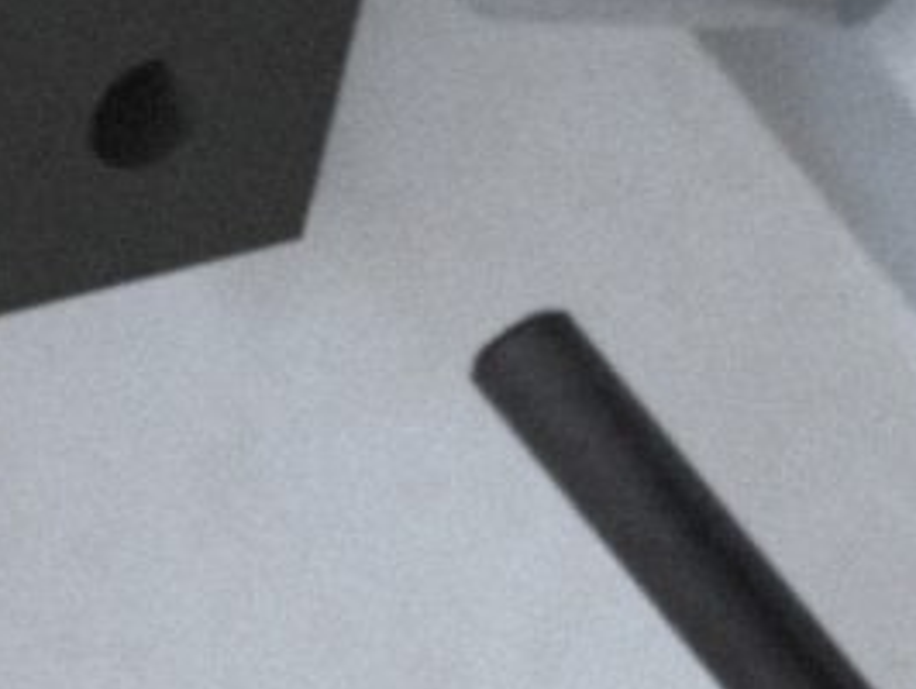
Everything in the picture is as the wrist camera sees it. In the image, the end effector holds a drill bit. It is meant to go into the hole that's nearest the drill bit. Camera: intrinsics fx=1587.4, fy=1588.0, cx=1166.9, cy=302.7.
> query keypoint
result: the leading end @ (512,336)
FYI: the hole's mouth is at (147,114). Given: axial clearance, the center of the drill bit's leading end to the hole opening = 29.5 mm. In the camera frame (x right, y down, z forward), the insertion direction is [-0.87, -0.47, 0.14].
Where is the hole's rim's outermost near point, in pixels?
(105,90)
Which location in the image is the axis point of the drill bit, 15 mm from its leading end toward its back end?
(668,528)
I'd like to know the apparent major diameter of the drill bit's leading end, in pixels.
97
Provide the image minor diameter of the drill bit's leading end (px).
20
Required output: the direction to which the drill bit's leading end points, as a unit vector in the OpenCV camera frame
[-0.63, -0.78, -0.01]
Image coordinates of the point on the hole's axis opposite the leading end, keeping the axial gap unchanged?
(524,331)
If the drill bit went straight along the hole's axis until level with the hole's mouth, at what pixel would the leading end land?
(132,117)
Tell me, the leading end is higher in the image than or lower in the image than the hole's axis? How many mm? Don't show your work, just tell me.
0.6 mm lower
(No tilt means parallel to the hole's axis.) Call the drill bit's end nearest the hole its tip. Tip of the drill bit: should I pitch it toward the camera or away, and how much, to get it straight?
Away, 14°
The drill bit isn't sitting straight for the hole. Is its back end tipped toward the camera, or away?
Away
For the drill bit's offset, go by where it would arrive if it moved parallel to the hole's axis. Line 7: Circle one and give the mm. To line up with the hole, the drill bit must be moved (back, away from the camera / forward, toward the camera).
Back, away from the camera, 0.9 mm
